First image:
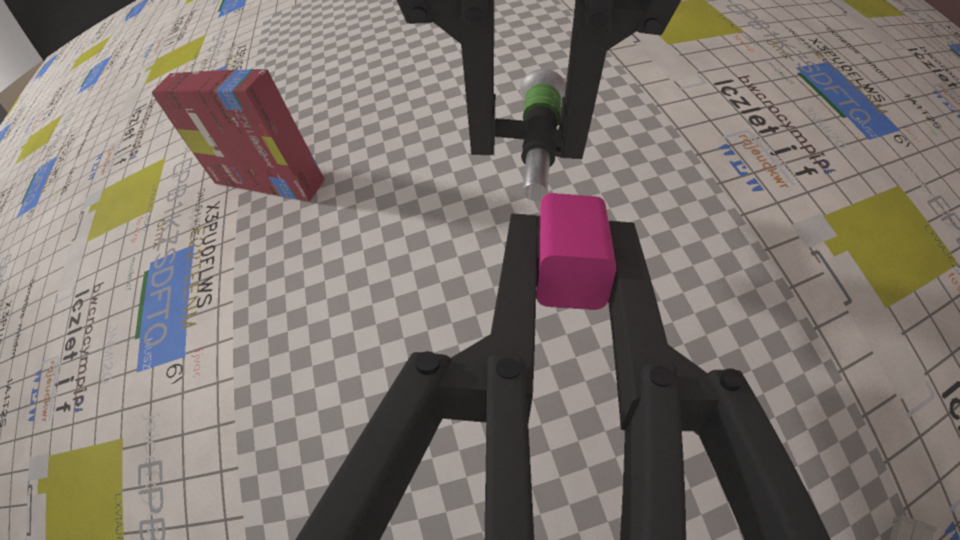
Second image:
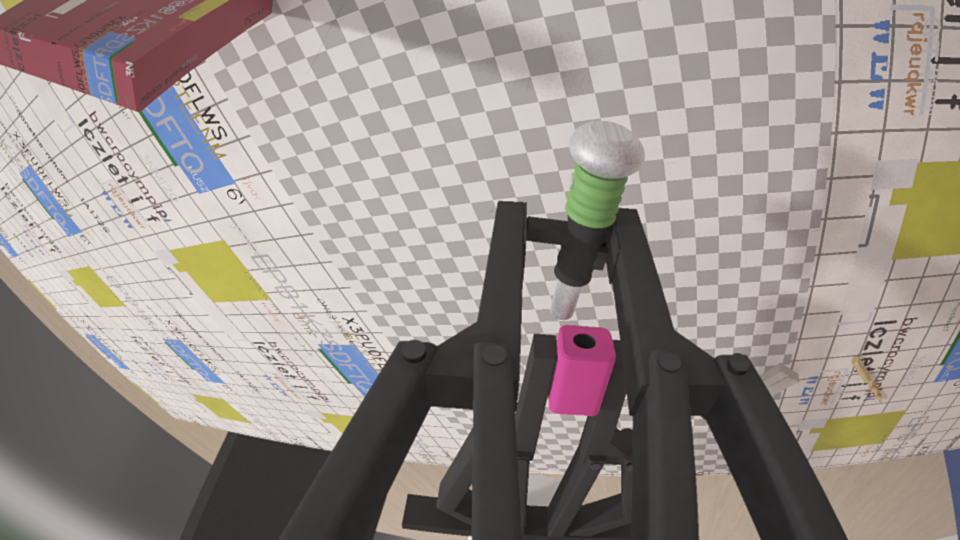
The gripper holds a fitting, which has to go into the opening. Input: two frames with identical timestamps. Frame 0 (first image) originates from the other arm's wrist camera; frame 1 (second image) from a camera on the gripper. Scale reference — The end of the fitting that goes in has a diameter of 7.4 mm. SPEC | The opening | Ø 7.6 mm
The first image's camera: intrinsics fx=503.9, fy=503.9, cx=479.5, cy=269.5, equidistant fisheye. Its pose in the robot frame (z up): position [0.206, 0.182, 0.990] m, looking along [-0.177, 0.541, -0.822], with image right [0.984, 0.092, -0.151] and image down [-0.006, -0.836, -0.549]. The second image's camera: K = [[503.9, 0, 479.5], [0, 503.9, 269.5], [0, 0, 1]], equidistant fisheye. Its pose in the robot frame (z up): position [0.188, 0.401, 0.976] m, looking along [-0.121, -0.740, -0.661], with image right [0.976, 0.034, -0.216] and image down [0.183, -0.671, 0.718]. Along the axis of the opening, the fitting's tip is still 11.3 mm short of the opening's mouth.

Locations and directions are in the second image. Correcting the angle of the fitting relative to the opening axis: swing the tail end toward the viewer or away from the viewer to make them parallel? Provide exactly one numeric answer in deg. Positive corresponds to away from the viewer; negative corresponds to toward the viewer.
+10
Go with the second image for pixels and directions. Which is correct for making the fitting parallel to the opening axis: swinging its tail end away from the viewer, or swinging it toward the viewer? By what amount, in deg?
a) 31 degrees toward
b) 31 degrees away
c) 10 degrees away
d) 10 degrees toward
c
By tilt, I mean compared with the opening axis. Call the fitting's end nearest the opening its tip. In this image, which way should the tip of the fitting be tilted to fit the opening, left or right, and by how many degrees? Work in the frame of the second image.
Right, 5 degrees
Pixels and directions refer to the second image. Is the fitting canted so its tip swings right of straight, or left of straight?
Left
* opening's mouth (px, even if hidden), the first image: [567, 218]
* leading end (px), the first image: [535, 192]
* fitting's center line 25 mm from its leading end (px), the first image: [539, 140]
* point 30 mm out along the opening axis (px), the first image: [563, 163]
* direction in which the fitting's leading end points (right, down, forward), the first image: [-0.14, 0.79, -0.60]
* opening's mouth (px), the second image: [584, 341]
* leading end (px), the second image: [561, 311]
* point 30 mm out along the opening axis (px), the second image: [602, 261]
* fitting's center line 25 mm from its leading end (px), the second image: [579, 249]
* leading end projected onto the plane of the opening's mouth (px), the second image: [556, 339]
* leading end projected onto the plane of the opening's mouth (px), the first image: [534, 214]
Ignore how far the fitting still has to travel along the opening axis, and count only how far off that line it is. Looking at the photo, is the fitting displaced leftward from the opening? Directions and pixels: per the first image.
Yes
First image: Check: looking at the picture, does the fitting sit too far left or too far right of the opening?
Too far left
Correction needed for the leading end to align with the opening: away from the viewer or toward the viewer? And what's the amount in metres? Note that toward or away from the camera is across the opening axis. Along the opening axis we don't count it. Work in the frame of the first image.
0.0013 m away
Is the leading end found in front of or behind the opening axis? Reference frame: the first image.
in front
